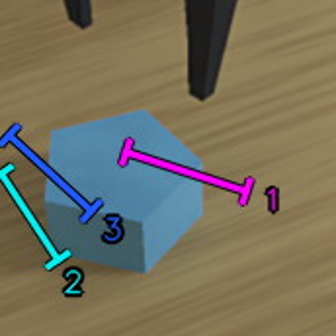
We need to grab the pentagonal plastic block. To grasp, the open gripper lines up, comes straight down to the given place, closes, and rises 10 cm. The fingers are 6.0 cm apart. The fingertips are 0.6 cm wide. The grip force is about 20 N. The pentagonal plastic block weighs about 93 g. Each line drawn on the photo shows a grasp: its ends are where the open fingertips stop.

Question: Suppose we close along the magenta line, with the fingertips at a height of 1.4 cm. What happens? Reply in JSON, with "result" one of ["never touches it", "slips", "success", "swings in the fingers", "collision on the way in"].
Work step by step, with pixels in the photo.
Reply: Open fingertips: (126, 152) and (246, 191)
Way in: a finger hits the pentagonal plastic block at (120, 125).
Answer: {"result": "collision on the way in"}
